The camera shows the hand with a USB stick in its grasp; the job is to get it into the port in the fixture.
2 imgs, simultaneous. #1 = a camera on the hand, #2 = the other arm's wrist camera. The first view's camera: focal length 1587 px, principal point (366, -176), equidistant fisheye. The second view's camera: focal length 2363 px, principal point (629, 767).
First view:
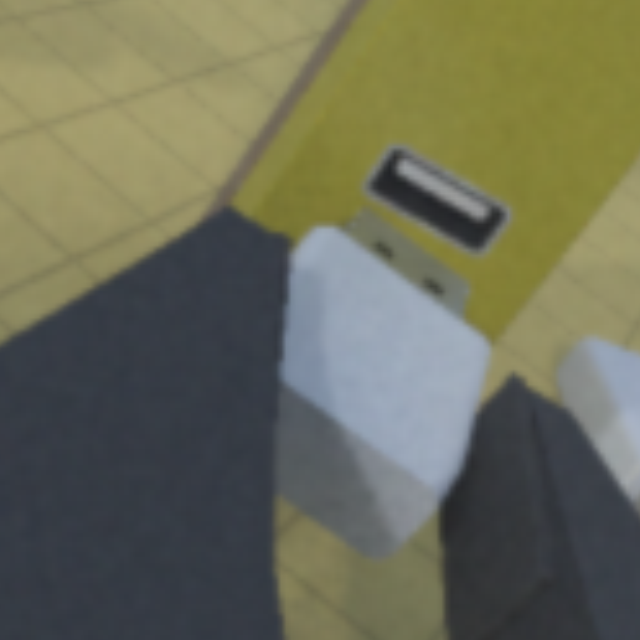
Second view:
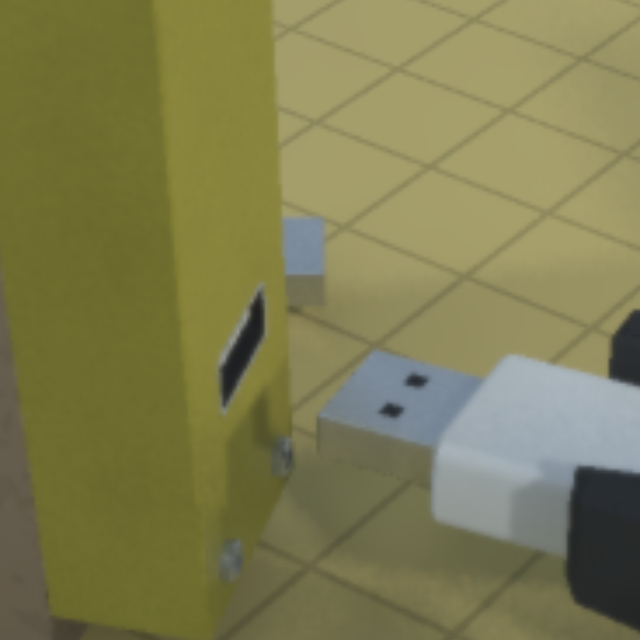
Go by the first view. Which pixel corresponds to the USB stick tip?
(403, 262)
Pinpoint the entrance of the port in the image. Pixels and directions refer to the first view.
(437, 201)
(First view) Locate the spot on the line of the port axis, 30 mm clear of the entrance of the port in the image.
(438, 369)
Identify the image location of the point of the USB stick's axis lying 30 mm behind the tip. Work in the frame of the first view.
(338, 418)
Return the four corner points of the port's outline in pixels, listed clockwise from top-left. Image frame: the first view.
(395, 146), (509, 212), (478, 253), (365, 188)
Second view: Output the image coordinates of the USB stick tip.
(345, 401)
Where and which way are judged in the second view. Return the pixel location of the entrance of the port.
(242, 347)
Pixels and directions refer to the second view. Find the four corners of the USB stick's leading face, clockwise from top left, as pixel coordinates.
(373, 347), (373, 390), (315, 457), (315, 413)
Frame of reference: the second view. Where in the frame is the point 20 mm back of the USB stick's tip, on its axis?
(554, 457)
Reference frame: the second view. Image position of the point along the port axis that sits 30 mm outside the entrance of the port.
(572, 400)
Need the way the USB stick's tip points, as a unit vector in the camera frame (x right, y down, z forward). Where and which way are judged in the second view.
[-0.94, -0.28, 0.21]
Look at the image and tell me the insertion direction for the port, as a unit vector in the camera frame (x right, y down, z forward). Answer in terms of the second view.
[-0.98, -0.17, 0.09]
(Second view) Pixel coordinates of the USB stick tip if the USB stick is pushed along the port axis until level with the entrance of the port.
(238, 384)
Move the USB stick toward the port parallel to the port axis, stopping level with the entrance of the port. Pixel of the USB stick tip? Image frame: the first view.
(405, 213)
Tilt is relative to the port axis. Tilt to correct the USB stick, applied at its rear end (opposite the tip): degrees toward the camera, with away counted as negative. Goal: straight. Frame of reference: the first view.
-5°
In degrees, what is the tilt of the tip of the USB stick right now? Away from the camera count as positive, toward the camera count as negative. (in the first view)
+5°
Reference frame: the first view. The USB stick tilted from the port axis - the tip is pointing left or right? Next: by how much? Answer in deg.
right, 8°
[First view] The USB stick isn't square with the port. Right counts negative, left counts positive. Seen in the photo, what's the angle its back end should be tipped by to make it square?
-8°
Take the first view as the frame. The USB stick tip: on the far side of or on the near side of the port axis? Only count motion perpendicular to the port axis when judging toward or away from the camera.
far side
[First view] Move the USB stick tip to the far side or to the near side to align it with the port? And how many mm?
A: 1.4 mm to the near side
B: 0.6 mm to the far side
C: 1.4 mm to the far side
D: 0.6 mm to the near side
A
